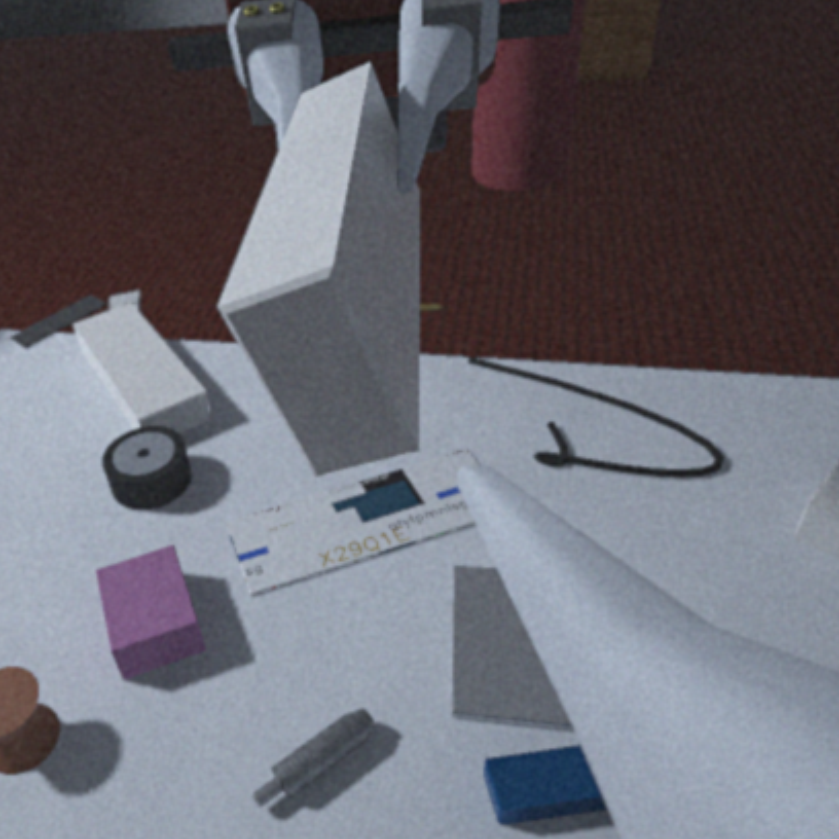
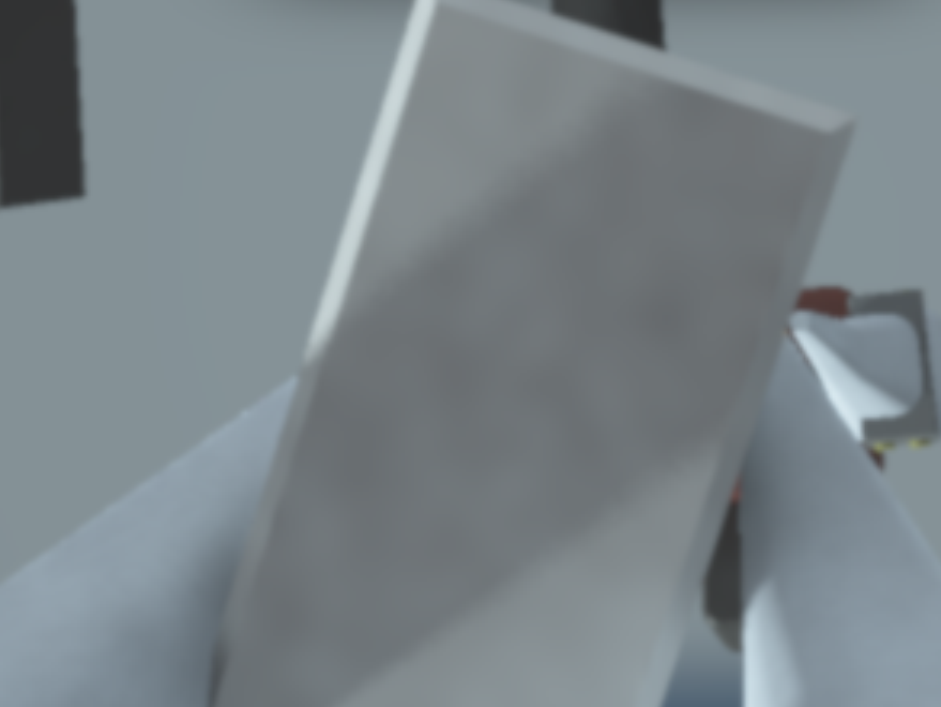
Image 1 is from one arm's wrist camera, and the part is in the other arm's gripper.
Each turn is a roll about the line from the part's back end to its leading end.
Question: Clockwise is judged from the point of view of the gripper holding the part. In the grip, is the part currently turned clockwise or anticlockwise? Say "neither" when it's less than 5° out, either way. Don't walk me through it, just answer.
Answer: clockwise
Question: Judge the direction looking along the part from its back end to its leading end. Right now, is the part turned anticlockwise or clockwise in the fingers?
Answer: clockwise
